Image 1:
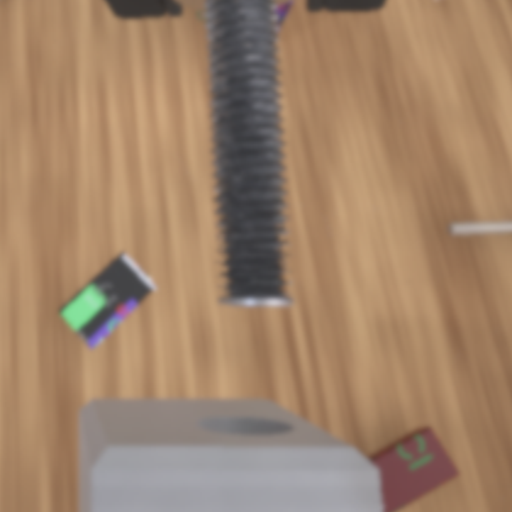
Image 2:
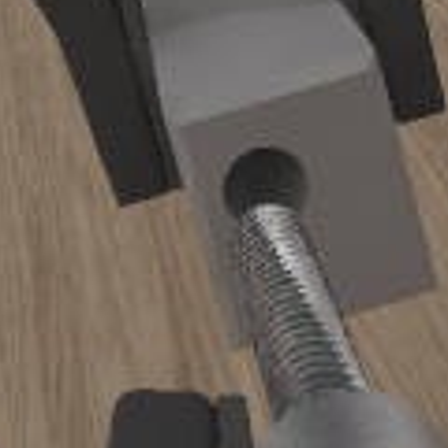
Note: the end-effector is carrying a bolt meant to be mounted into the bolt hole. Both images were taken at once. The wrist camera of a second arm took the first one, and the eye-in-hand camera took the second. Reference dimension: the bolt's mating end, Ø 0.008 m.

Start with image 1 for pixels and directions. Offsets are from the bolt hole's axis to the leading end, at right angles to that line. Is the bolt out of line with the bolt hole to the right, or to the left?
right
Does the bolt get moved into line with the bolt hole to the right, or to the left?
left
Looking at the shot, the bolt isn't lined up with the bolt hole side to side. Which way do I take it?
Left
